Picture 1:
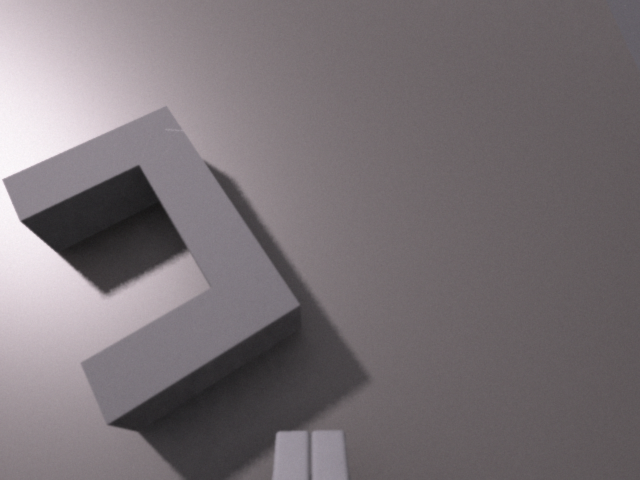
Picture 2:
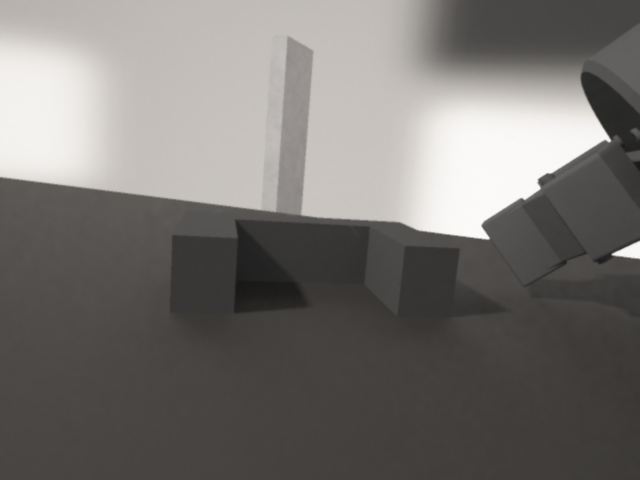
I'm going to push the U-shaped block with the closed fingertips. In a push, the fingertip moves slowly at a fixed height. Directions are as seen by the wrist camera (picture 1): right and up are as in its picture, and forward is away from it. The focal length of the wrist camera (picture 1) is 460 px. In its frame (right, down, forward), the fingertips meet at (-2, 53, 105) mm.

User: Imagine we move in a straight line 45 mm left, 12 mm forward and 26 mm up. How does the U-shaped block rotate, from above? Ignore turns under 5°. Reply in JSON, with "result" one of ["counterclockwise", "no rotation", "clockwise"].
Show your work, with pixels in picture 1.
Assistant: The push goes from (311, 473) to (135, 347).
In picture 1, it goes mostly left.
The center of mass is at (170, 245). Projected to the push's height, it's at (167, 239).
The push's line passes below the center of mass.
Pushing left, below the center of mass, turns it clockwise.
Answer: {"result": "clockwise"}

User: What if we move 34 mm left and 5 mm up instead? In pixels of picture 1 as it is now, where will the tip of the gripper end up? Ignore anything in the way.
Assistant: (164, 450)
